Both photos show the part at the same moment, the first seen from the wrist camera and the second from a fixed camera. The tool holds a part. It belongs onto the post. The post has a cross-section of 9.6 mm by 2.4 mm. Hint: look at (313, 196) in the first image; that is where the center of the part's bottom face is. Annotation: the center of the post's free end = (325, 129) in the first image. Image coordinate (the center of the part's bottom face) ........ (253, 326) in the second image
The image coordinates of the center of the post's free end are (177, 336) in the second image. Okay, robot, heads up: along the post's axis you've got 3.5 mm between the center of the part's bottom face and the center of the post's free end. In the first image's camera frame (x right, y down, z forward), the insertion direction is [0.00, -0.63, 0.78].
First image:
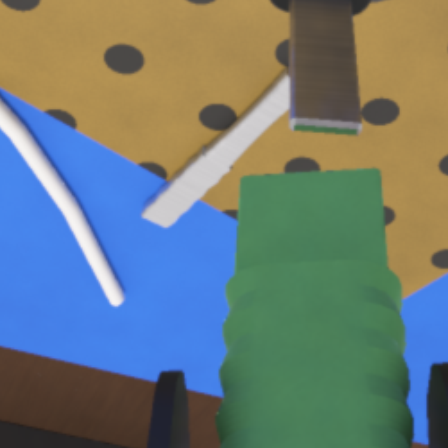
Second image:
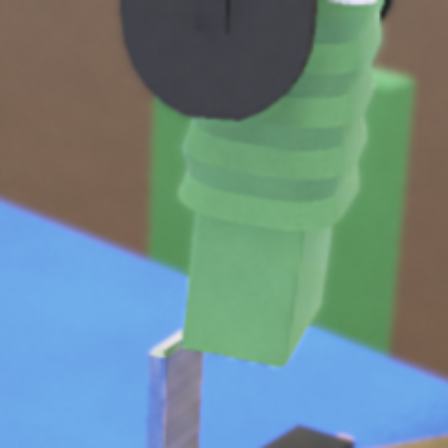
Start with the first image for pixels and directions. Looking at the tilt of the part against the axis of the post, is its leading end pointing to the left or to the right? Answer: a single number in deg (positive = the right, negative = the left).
1
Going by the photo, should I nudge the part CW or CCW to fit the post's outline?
Nudge it 13° CW.
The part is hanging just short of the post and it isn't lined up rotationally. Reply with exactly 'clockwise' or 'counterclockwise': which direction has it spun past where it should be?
counterclockwise
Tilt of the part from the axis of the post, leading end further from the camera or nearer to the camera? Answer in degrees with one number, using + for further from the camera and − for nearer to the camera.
-4
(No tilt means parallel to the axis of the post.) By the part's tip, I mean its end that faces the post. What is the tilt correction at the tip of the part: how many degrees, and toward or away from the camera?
4° away from the camera
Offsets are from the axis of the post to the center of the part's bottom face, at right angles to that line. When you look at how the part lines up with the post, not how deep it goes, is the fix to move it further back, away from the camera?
No
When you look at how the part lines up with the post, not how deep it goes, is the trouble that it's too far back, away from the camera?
Yes
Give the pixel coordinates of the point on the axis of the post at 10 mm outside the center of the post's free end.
(328, 189)
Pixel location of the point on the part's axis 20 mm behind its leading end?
(314, 336)
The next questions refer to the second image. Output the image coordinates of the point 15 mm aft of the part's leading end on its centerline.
(269, 192)
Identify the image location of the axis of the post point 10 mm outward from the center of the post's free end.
(181, 249)
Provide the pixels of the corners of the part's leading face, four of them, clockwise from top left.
(223, 285), (322, 304), (284, 370), (178, 349)
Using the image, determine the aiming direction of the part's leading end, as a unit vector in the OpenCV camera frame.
[-0.07, 0.86, 0.50]
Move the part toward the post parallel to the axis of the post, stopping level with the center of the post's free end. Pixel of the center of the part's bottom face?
(251, 356)
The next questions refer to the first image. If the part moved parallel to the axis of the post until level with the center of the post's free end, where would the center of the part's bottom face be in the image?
(312, 176)
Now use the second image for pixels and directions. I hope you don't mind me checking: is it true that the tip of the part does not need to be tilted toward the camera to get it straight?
No
